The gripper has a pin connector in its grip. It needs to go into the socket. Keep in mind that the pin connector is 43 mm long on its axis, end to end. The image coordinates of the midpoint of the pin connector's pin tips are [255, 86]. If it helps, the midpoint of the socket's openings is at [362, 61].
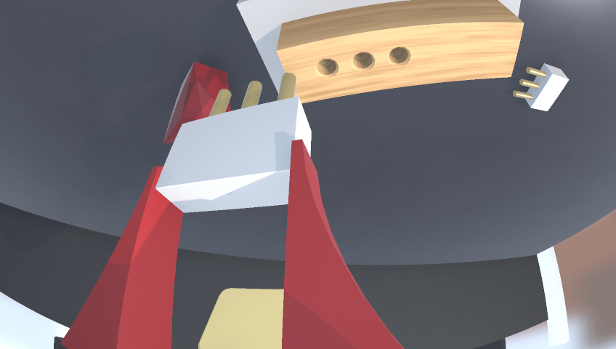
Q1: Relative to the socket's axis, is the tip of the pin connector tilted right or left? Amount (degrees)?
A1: right, 1°
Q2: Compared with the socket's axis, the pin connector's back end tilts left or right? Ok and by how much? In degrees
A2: left, 1°
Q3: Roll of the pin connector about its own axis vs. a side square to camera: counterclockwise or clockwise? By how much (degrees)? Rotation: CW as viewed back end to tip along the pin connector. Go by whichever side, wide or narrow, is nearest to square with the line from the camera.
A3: counterclockwise, 36°
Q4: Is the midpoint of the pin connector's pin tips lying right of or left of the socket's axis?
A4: left
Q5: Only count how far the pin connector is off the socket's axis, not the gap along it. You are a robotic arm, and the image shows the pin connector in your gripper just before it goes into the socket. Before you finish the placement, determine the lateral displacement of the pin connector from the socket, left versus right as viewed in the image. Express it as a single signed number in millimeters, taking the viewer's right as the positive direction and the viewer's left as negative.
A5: -35.3 mm
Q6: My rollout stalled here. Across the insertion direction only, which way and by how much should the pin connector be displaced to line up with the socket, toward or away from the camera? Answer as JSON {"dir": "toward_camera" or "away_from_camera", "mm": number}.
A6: {"dir": "toward_camera", "mm": 9.9}
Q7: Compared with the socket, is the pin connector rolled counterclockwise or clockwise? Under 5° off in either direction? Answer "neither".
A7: neither
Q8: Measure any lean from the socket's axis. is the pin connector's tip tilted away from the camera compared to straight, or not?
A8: yes
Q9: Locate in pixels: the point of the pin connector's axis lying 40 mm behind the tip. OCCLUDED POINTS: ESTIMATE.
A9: [228, 184]
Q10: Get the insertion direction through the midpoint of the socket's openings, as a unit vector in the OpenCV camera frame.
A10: [0.01, -0.84, 0.54]
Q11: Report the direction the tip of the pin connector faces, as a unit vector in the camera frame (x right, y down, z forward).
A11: [0.04, -0.81, 0.59]
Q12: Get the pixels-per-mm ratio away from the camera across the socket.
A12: 2.6
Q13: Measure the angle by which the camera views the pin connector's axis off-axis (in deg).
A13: 37°
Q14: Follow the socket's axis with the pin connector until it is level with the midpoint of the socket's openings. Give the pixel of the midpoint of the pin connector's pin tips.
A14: [256, 82]
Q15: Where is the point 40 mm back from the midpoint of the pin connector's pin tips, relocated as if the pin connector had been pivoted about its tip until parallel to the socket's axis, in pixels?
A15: [234, 188]
